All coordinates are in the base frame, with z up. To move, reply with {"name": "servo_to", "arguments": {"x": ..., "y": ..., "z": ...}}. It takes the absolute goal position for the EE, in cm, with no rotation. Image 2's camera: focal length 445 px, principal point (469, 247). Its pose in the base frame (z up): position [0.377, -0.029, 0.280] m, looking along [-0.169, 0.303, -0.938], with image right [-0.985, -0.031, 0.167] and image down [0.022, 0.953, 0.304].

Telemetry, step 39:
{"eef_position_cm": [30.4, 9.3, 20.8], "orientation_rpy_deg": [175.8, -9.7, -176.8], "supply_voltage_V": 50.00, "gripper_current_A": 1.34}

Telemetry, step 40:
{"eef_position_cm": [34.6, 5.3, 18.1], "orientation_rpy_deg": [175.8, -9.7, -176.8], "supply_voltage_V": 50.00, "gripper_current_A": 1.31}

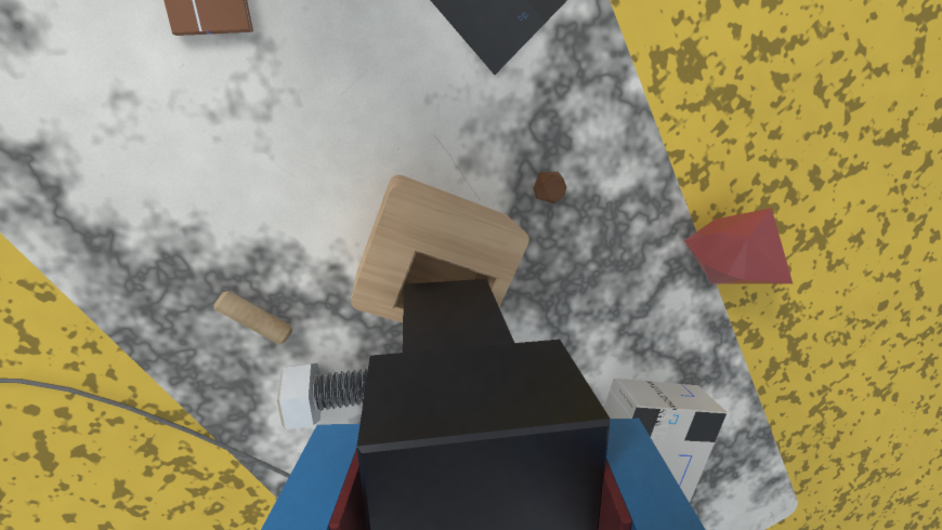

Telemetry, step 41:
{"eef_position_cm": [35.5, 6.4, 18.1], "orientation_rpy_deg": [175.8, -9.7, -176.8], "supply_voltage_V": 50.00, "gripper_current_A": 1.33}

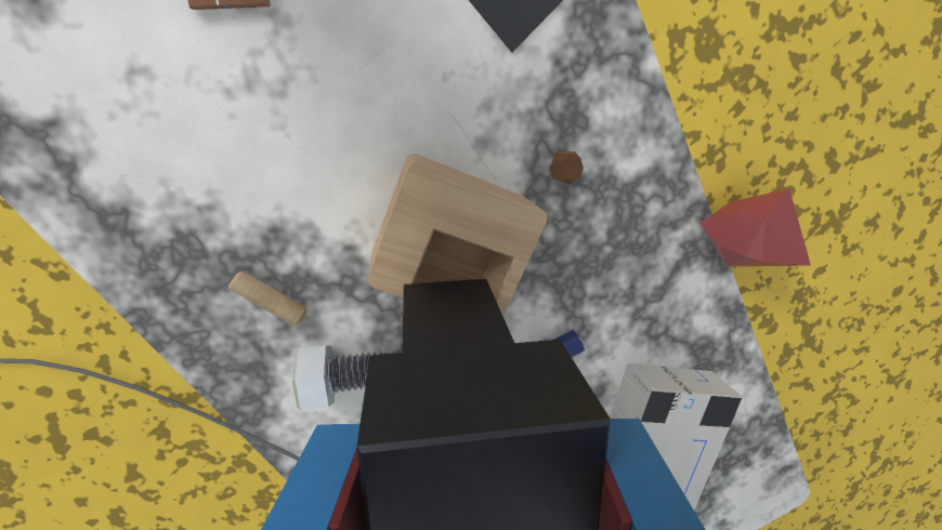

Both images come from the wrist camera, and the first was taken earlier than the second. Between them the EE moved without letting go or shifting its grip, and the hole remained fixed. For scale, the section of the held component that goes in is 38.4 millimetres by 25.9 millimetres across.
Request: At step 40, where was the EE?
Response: [34.6, 5.3, 18.1]
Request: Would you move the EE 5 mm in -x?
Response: {"name": "servo_to", "arguments": {"x": 35.0, "y": 6.4, "z": 18.1}}
